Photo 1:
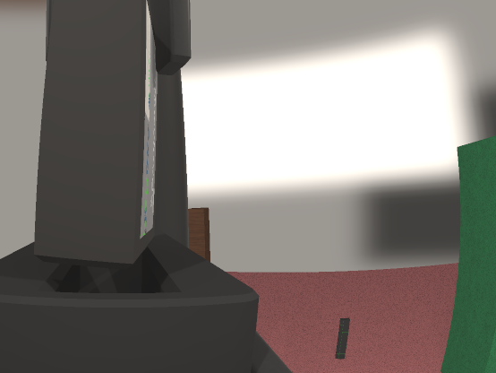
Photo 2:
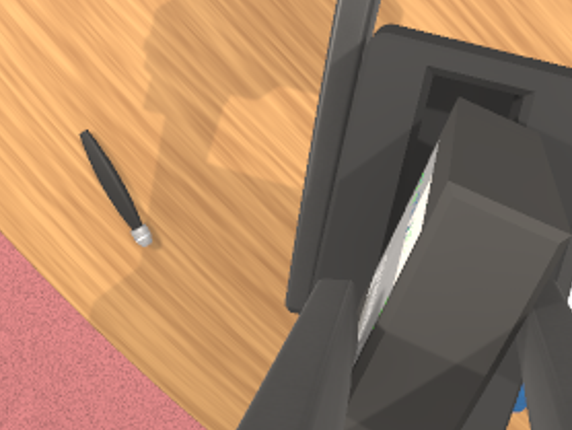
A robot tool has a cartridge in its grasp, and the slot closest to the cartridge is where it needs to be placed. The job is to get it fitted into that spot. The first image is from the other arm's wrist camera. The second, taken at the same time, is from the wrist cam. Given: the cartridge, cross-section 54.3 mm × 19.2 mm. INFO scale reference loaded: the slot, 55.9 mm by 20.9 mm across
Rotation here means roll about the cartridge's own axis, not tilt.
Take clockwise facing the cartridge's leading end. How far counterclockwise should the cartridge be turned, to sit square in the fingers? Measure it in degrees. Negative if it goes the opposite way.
-25
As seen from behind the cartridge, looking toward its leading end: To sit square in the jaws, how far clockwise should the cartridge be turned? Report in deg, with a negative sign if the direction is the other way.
-25
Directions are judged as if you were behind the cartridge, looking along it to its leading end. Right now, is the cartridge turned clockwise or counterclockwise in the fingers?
clockwise
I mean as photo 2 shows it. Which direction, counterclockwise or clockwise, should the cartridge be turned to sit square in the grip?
counterclockwise
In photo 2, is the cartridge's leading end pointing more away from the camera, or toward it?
away
